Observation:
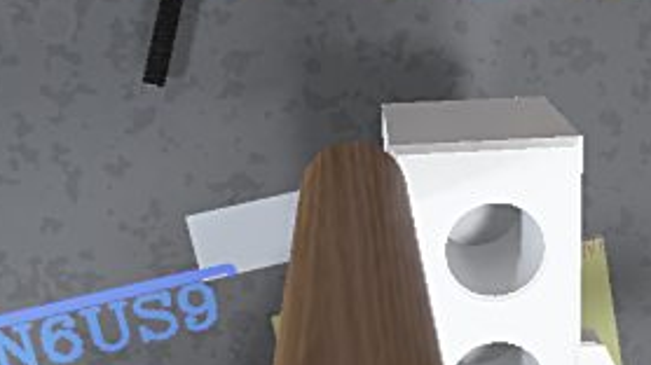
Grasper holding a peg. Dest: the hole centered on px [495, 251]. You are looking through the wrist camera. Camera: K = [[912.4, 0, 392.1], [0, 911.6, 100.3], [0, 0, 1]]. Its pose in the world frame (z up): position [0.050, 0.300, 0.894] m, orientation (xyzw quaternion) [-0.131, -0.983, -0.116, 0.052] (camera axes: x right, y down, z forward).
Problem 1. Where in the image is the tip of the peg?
[353, 193]
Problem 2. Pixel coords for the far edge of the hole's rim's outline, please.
[506, 296]
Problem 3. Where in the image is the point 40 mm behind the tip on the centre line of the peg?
[357, 326]
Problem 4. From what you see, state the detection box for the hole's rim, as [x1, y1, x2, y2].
[445, 203, 545, 298]
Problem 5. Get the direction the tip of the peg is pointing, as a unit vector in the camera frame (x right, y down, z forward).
[-0.05, -0.23, 0.97]
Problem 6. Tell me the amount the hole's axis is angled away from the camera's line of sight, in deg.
24°
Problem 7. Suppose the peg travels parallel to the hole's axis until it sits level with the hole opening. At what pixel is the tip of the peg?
[353, 174]
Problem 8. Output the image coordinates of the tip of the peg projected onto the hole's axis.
[505, 274]
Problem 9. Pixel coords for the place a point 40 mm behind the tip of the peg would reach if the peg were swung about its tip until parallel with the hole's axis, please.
[357, 326]
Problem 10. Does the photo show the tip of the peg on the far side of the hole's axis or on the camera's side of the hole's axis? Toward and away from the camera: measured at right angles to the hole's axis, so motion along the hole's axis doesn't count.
camera's side
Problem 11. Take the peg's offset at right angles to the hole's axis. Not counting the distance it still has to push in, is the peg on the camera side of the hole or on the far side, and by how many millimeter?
On the camera side, 18 mm.
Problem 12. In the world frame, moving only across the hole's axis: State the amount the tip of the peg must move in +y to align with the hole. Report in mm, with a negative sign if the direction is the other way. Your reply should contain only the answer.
18
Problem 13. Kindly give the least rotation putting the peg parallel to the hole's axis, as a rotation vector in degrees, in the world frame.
[0, 0, 0]
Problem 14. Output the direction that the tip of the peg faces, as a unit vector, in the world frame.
[-0.08, 0.01, -1.00]
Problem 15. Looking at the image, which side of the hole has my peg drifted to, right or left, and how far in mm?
Left, 18 mm
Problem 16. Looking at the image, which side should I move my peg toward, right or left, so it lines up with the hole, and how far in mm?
Right, 18 mm
